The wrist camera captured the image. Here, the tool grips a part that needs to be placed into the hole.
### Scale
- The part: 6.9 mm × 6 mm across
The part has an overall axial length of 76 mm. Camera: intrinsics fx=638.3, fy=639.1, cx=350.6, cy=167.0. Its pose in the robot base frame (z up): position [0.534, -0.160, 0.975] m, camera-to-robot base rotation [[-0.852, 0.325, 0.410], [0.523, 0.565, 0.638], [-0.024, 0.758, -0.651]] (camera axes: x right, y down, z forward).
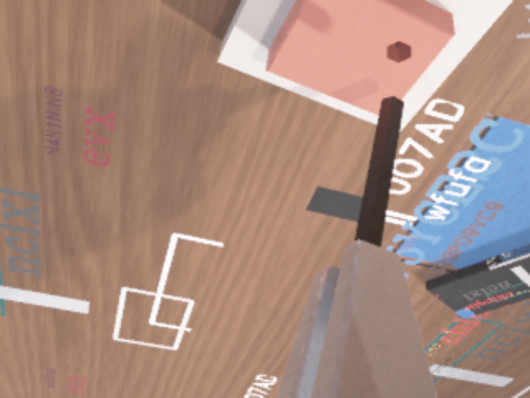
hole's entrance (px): x=398, y=52
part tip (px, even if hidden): x=392, y=103
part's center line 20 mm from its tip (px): x=382, y=162
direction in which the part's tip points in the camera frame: [0.17, -0.78, 0.60]
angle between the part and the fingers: 9°
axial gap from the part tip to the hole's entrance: 10.9 mm
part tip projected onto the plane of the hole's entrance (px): x=392, y=75
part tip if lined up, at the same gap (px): x=399, y=79
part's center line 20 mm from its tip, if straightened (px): x=394, y=161
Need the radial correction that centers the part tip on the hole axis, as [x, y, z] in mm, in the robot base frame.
[-5.5, -6.3, 0.0]
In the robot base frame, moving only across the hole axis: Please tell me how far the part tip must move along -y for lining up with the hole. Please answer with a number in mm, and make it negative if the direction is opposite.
6.3
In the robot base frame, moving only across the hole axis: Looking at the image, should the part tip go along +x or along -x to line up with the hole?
-x
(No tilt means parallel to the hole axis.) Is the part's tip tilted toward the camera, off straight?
Yes.
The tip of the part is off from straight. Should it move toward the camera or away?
away
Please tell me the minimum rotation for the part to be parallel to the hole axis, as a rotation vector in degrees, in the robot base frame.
[-2, -9, 0]
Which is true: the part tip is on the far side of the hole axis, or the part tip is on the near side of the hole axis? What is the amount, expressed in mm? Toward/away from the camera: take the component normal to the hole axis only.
far side, 8.1 mm
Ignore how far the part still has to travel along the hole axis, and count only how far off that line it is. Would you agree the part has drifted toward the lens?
No
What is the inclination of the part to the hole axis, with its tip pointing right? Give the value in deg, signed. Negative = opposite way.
8
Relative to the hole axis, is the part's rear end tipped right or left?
left
